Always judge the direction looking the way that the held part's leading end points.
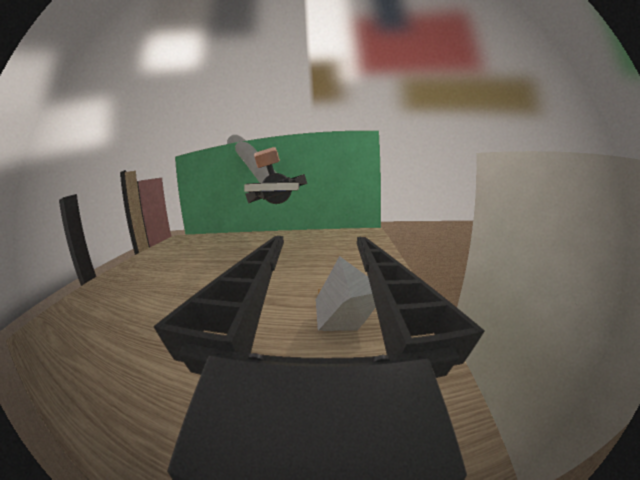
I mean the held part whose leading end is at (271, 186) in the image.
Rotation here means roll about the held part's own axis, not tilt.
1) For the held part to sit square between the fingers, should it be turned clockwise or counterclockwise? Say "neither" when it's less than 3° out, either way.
Clockwise
